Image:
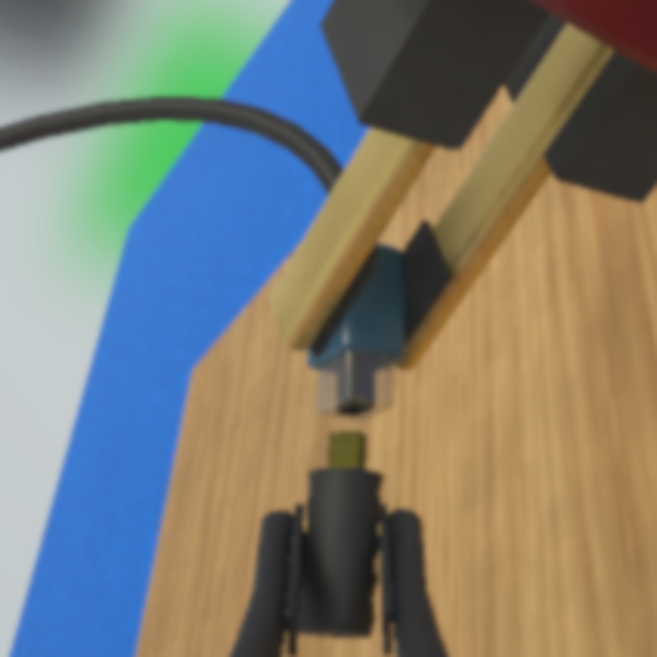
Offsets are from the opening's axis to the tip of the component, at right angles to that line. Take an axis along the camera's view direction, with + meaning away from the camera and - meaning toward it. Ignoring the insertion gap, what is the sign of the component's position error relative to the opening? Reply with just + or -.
+

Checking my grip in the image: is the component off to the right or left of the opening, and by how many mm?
Left, 1.0 mm

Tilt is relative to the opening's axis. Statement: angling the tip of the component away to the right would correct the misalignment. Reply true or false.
false
